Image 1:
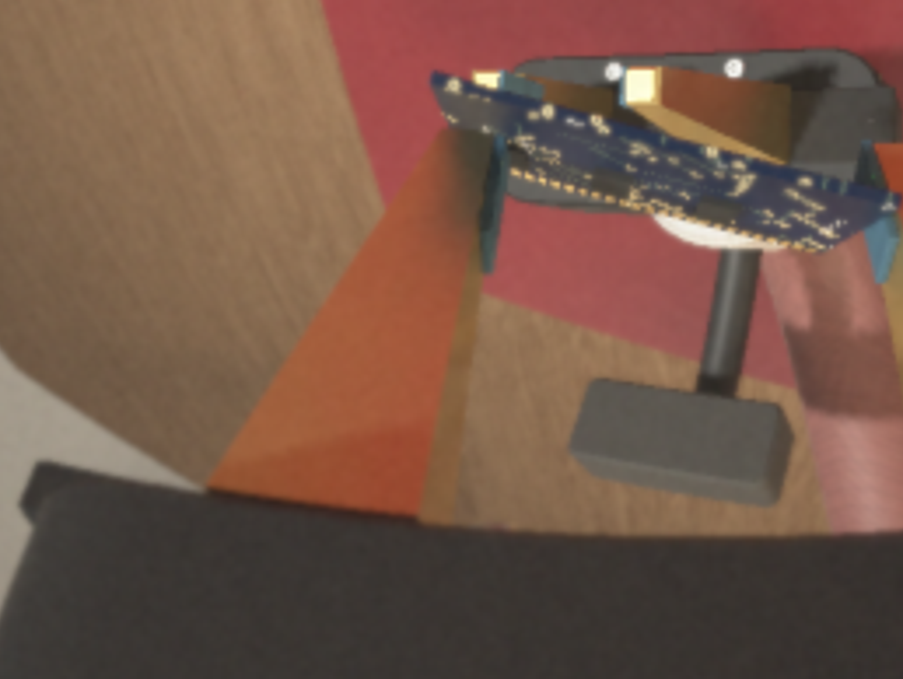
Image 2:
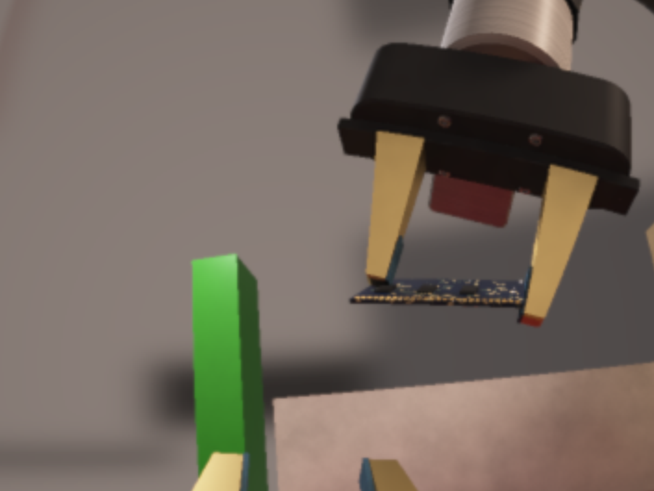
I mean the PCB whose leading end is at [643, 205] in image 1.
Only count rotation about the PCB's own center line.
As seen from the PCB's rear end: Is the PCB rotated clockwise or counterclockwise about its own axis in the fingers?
clockwise
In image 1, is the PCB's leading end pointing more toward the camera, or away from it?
away
